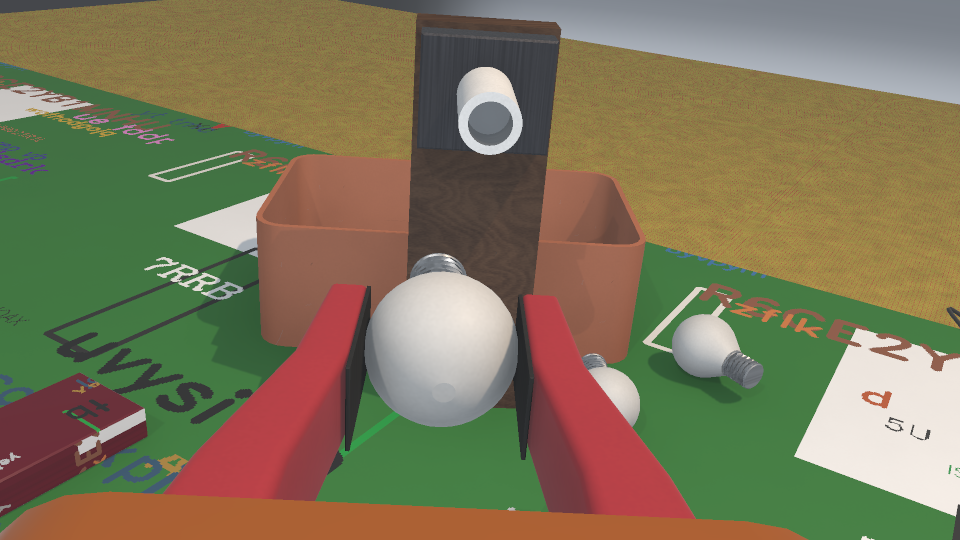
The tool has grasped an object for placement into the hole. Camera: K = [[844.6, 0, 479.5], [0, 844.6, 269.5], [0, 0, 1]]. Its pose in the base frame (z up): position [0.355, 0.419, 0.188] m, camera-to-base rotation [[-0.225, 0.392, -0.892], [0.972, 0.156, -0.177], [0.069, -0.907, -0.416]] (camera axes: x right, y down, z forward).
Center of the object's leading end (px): (438, 277)
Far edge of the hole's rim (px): (491, 145)
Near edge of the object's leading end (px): (435, 252)
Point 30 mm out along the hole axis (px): (496, 155)
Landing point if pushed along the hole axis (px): (439, 165)
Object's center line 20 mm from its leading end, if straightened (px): (437, 323)
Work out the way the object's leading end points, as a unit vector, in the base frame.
[-0.96, -0.29, 0.03]
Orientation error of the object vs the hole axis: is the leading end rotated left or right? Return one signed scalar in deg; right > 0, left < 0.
-1
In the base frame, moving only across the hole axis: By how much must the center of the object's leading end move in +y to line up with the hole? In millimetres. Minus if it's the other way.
13.2
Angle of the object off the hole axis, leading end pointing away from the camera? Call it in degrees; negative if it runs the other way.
-2
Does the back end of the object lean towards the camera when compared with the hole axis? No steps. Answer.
No
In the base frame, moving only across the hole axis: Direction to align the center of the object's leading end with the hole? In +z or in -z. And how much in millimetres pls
13.2 mm +z
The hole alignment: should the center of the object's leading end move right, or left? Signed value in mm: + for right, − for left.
15.3
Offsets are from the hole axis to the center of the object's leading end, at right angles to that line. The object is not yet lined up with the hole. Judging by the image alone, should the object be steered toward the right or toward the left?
Toward the right
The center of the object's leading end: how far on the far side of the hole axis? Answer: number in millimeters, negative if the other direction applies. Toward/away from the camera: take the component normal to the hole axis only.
11.1
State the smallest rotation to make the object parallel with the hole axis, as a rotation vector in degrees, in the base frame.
[0, -2, -2]
